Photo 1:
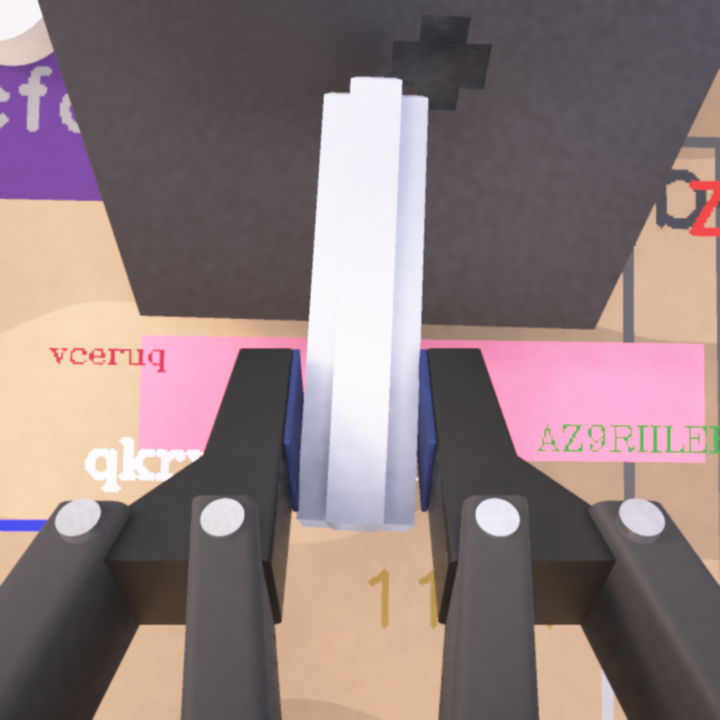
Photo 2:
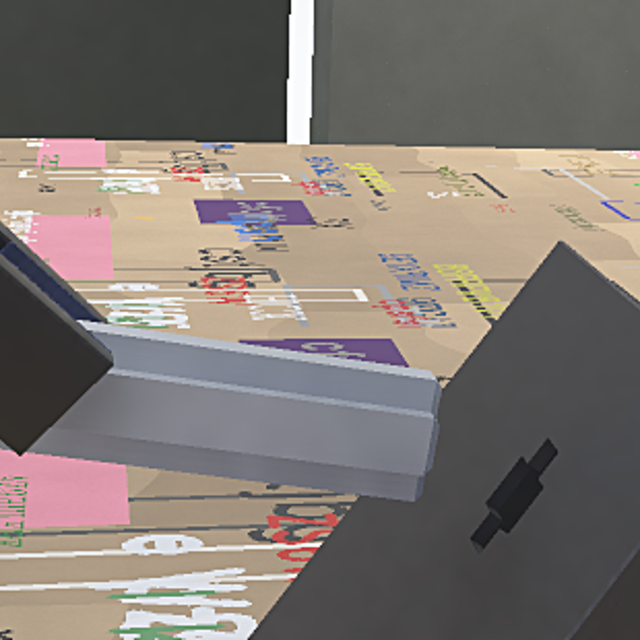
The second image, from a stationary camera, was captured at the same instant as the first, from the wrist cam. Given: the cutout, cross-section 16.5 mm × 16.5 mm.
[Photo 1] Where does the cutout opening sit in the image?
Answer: (439, 65)
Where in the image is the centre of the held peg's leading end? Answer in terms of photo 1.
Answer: (376, 104)
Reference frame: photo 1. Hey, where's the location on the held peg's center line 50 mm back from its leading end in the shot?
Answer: (361, 411)
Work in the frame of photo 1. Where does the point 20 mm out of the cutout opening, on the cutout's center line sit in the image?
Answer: (449, 131)
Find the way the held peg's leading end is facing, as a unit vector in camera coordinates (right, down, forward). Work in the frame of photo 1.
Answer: [0.05, -0.98, 0.20]
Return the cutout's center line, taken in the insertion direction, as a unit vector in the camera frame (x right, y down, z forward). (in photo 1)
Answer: [0.01, -0.78, 0.63]
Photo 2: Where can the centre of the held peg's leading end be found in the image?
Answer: (429, 436)
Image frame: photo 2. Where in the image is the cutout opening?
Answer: (513, 495)
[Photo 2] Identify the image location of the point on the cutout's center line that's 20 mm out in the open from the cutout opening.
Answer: (390, 408)
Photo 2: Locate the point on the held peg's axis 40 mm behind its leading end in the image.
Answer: (117, 394)
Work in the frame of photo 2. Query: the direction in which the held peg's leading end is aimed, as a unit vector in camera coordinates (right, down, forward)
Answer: [0.94, 0.17, 0.30]
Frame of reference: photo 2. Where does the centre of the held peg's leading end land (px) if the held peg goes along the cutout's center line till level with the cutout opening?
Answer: (494, 482)
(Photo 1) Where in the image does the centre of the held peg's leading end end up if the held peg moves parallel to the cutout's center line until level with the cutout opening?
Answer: (375, 70)
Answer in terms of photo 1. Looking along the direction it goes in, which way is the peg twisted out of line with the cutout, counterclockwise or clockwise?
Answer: It's twisted 2.3° counterclockwise out of line.
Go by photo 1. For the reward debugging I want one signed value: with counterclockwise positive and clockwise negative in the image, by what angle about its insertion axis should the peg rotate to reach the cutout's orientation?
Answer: -2.3°
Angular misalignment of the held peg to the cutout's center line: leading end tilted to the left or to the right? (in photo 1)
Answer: Right
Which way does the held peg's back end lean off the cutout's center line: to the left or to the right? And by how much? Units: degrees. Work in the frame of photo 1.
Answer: Left, 6.1°
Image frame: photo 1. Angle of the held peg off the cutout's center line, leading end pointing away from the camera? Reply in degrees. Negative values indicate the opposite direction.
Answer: -27.0
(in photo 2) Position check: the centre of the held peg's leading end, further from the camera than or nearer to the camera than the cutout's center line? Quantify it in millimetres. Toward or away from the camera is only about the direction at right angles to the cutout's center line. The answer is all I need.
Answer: Further, 11 mm
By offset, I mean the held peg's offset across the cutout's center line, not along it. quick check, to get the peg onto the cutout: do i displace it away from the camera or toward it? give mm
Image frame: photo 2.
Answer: toward the camera, 11 mm
